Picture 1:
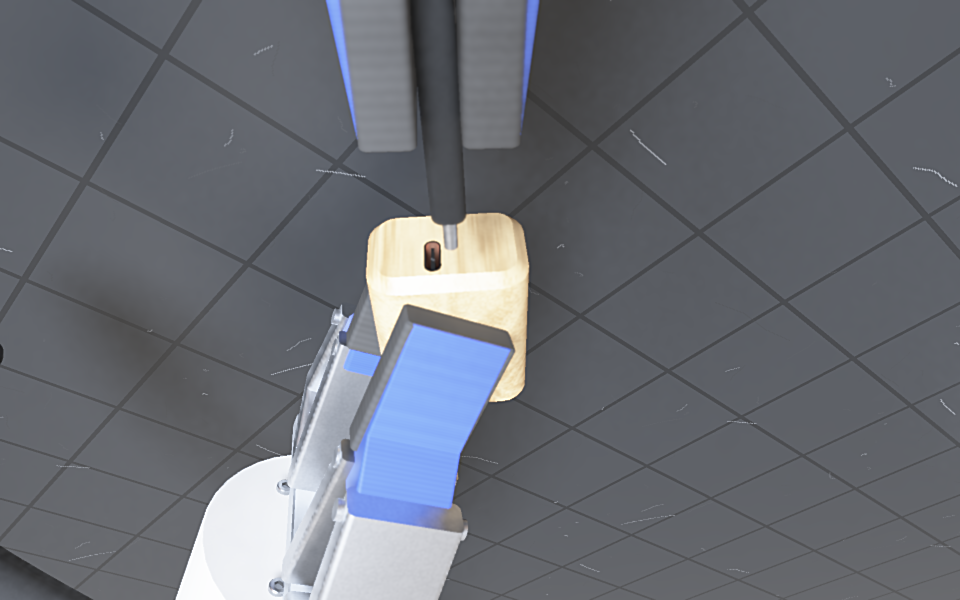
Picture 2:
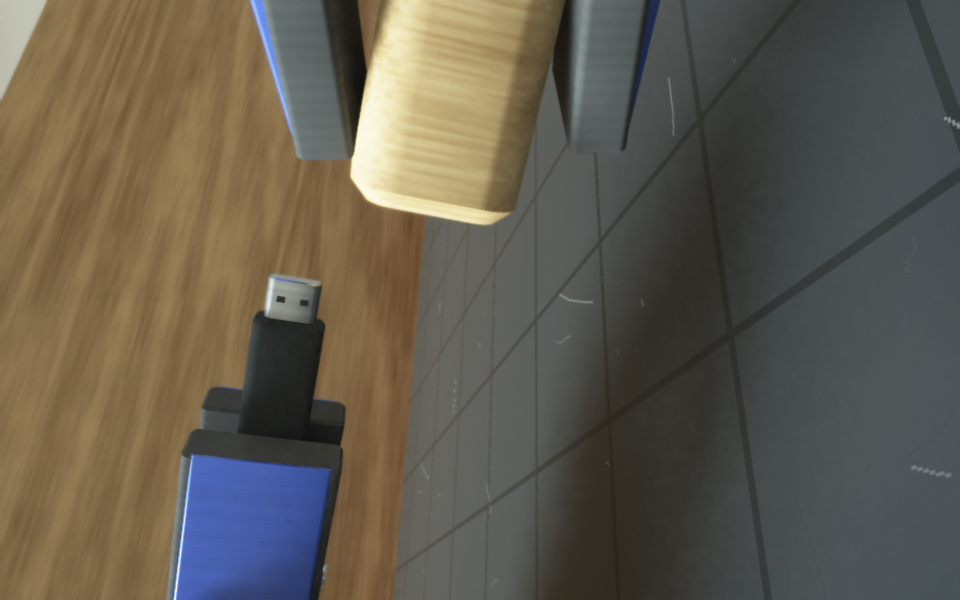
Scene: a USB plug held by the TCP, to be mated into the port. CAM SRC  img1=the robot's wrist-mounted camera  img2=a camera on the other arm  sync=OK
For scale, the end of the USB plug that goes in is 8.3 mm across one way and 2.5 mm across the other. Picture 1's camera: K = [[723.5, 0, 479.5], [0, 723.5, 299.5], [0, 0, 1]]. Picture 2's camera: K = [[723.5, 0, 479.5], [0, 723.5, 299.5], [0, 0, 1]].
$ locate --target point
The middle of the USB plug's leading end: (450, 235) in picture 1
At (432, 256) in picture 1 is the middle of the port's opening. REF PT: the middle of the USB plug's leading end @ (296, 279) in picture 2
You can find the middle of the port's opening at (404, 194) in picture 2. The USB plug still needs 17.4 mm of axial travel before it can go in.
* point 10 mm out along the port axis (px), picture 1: (428, 218)
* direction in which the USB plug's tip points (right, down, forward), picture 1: [0.03, 0.69, 0.72]
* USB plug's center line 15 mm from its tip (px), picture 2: (283, 364)
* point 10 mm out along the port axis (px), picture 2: (392, 257)
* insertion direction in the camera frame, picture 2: [0.22, -0.93, -0.30]
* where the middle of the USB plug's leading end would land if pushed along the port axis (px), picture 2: (312, 171)
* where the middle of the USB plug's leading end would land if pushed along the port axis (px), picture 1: (455, 303)

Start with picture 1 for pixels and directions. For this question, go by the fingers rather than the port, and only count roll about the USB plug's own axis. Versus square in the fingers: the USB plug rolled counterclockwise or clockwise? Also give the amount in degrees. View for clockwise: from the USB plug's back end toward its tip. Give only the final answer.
0°

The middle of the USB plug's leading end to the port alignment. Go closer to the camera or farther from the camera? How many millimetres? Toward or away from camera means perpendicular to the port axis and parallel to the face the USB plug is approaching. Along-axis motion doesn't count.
14 mm farther

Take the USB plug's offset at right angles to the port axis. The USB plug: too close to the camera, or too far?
Too close

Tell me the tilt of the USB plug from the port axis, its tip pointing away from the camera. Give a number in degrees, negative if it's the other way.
0

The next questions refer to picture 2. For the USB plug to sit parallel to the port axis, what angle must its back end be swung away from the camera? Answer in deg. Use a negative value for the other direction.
0

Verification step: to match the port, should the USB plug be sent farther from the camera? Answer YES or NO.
NO

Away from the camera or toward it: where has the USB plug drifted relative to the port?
Away from it
